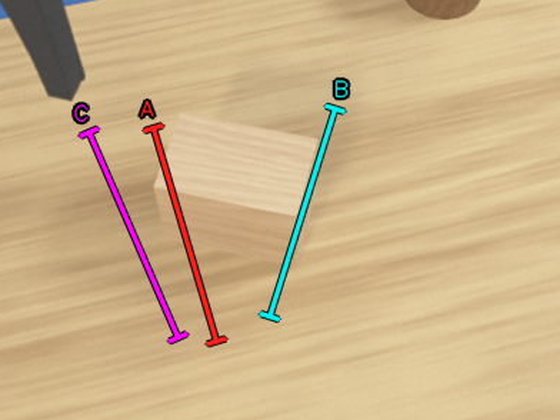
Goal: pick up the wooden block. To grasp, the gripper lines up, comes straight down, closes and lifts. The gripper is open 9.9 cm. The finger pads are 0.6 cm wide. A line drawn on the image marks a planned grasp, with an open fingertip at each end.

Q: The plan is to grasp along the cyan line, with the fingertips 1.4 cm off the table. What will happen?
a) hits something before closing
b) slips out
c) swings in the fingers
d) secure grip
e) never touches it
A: d
